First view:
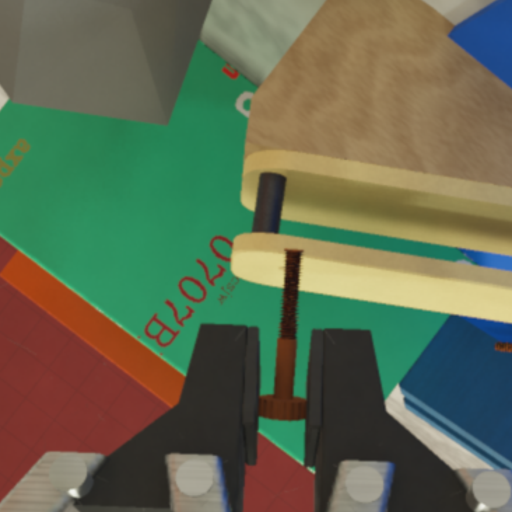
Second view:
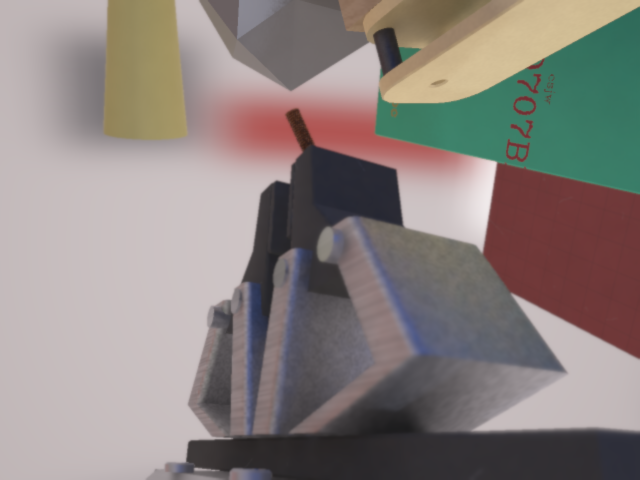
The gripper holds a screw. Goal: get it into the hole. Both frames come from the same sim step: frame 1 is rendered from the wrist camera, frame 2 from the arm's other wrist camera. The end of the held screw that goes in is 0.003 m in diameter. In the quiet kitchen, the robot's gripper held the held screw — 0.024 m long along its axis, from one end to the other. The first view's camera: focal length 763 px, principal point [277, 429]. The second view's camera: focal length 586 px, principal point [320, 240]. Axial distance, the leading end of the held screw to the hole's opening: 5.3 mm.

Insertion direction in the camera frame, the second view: [-0.23, -0.97, 0.09]
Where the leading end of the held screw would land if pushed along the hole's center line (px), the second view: [285, 84]
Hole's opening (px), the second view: [438, 83]
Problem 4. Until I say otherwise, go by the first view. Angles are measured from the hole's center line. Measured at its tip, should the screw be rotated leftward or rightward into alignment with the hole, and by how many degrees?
Rightward, 4°
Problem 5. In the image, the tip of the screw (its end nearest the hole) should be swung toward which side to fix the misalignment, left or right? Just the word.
right
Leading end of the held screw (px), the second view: [291, 111]
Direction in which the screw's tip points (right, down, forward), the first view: [0.07, -0.98, -0.19]
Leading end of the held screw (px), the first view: [294, 249]
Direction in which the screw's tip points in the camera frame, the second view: [-0.42, -0.91, 0.05]
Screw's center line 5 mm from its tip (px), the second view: [302, 135]
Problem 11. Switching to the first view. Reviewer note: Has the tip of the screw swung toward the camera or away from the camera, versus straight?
The tip has swung 11° toward the camera.
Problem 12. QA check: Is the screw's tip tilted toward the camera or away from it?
The tip is tilted 11° toward the camera.
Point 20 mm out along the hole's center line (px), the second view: [461, 169]
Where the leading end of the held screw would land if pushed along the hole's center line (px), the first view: [299, 211]
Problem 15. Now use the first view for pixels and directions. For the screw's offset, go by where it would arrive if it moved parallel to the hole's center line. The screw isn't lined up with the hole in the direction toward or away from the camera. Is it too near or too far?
Too near
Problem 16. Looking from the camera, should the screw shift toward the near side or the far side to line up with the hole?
Far side
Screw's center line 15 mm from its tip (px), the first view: [286, 357]
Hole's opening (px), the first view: [289, 269]
